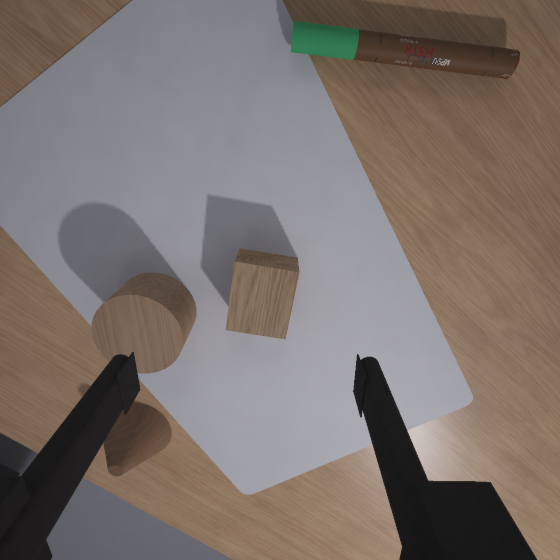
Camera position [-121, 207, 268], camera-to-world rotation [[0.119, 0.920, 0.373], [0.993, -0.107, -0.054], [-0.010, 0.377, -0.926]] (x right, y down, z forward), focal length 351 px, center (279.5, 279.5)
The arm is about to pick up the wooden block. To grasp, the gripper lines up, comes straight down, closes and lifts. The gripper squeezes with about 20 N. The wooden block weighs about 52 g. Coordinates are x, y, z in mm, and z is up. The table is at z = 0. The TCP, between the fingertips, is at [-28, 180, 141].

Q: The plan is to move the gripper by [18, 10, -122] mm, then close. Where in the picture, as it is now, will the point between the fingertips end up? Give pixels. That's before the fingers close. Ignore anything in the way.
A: [277, 292]

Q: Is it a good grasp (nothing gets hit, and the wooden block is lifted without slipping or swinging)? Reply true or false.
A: true

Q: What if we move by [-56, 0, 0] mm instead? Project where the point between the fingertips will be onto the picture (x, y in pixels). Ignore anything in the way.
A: [223, 250]

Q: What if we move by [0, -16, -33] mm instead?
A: [222, 336]

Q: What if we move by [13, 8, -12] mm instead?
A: [269, 378]

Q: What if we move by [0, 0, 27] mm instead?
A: [238, 417]
